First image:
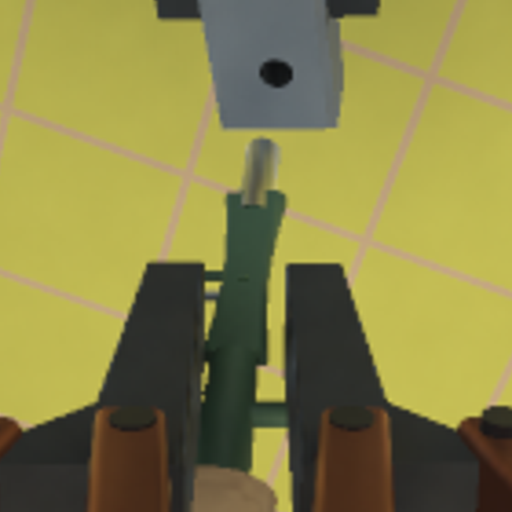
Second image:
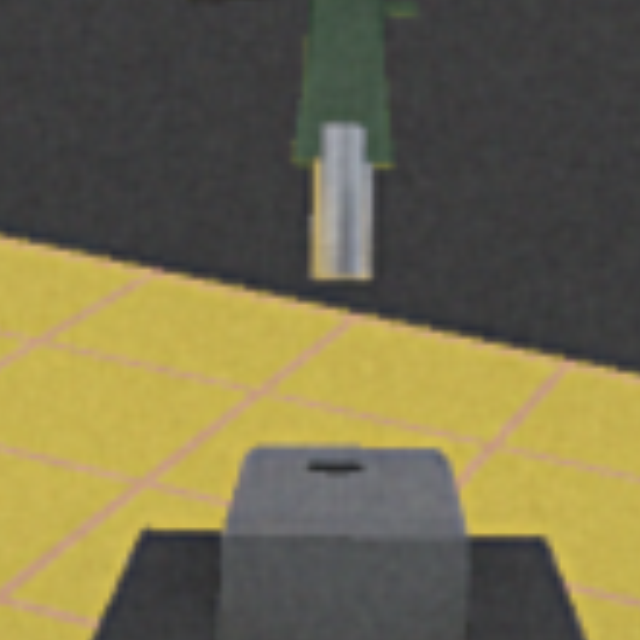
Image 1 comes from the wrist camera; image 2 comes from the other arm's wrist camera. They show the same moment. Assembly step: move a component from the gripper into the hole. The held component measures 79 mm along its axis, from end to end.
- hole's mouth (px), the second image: (335, 467)
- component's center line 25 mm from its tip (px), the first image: (245, 280)
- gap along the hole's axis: 1.69 cm
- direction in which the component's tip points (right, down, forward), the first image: [0.04, -0.79, 0.62]
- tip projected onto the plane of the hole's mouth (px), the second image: (337, 463)
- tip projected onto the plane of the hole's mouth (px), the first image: (276, 84)
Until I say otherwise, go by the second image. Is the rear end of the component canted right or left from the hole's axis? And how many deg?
0.2° left
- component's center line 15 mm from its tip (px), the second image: (344, 108)
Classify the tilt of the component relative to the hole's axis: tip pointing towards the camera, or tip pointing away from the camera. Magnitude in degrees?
9.8° towards
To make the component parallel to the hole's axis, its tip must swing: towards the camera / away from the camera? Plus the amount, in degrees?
9.8° away
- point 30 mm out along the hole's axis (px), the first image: (251, 193)
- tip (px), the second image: (341, 277)
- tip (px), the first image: (263, 148)
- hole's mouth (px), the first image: (276, 73)
